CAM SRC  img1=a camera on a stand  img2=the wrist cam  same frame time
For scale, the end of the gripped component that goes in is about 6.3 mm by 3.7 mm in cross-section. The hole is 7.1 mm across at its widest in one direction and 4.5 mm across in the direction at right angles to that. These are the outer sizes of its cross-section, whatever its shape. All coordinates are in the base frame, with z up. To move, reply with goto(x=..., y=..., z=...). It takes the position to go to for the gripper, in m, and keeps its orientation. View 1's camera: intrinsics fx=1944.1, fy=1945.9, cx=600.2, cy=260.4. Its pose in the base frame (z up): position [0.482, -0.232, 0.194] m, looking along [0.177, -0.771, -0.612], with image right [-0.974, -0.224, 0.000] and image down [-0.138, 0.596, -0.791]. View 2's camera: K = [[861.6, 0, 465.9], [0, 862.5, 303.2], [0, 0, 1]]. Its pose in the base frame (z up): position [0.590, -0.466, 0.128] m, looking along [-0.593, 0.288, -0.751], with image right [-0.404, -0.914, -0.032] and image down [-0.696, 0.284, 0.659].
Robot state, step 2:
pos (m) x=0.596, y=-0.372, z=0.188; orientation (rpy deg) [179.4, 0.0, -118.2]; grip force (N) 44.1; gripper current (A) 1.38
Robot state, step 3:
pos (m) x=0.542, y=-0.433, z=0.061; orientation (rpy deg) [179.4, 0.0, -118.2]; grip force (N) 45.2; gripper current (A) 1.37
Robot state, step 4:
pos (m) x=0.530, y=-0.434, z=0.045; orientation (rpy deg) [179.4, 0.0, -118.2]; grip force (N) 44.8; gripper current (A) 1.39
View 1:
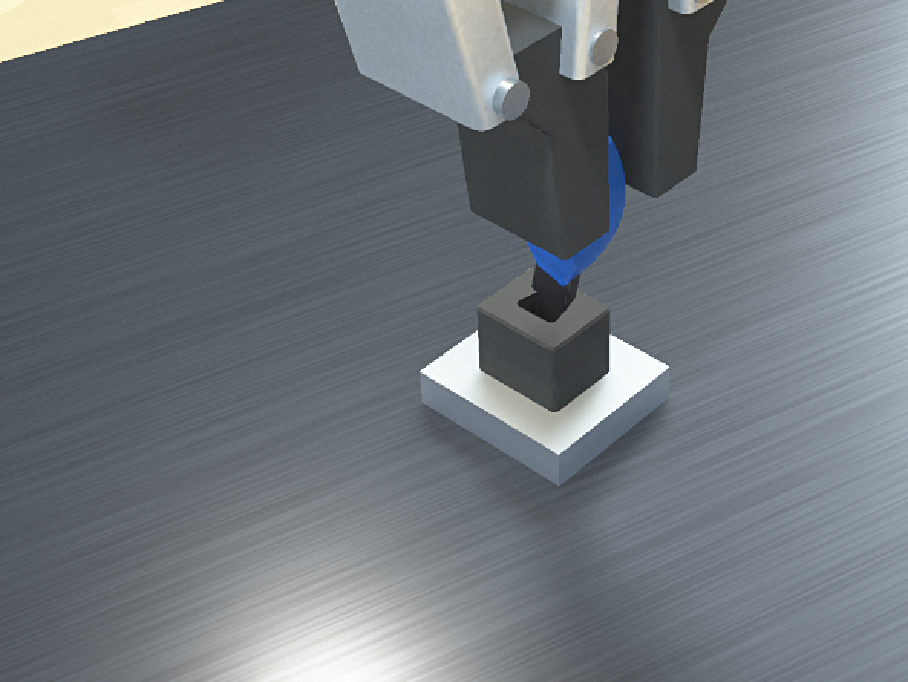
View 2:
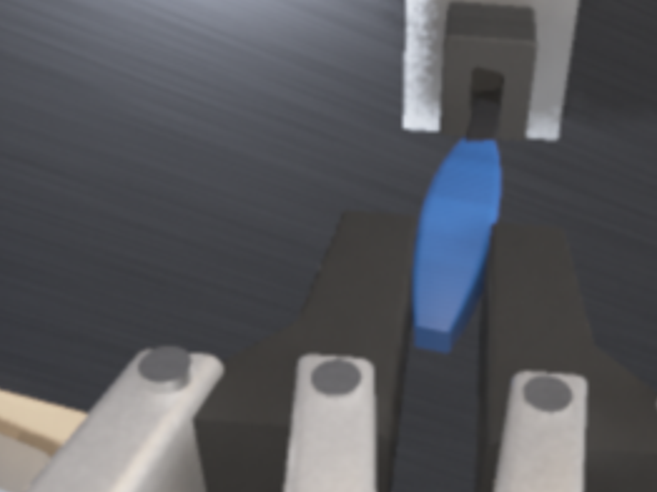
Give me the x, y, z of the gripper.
x=0.530, y=-0.434, z=0.045
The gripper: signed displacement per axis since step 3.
x=-0.012, y=-0.001, z=-0.016
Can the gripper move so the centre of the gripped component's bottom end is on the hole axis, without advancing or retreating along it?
goto(x=0.532, y=-0.435, z=0.045)
